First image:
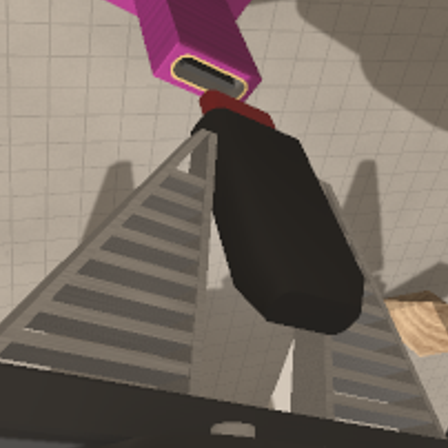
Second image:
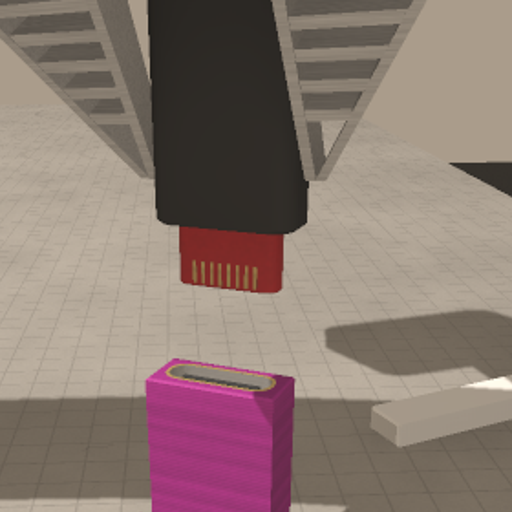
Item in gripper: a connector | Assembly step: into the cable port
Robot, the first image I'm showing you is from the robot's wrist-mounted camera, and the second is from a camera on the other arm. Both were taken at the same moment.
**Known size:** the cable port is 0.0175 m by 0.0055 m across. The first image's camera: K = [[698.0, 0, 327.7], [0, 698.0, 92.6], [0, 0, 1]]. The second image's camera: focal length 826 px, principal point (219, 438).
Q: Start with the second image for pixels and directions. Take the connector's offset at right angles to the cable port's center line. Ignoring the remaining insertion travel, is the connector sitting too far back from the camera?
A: Yes.

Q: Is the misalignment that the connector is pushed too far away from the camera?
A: Yes
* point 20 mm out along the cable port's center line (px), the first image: (230, 137)

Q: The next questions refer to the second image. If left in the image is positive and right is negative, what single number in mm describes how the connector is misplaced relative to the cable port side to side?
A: -2 mm

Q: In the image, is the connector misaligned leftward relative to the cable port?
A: No
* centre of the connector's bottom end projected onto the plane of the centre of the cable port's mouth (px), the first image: (220, 69)
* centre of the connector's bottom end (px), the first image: (235, 109)
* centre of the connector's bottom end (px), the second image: (230, 285)
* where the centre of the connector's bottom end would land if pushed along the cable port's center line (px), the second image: (230, 370)
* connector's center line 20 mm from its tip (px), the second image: (230, 151)
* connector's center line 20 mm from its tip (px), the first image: (261, 177)
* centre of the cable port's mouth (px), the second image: (220, 377)

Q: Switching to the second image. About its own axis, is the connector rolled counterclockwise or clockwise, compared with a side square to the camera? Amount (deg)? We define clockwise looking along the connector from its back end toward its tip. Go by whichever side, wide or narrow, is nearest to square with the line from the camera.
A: 23 degrees clockwise
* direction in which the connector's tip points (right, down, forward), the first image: [-0.33, -0.58, 0.74]
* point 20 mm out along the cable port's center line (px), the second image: (219, 254)
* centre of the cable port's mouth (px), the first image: (209, 78)
